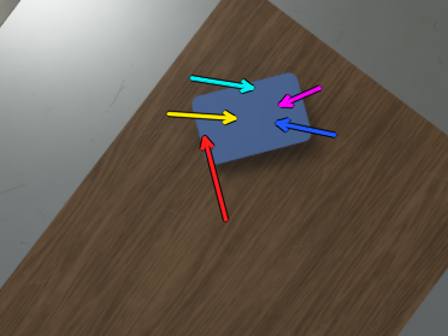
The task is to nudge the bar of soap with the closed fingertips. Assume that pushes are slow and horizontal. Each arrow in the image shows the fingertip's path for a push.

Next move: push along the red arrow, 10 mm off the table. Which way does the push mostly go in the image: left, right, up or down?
up

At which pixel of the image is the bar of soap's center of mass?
[249, 118]

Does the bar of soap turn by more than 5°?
Yes.
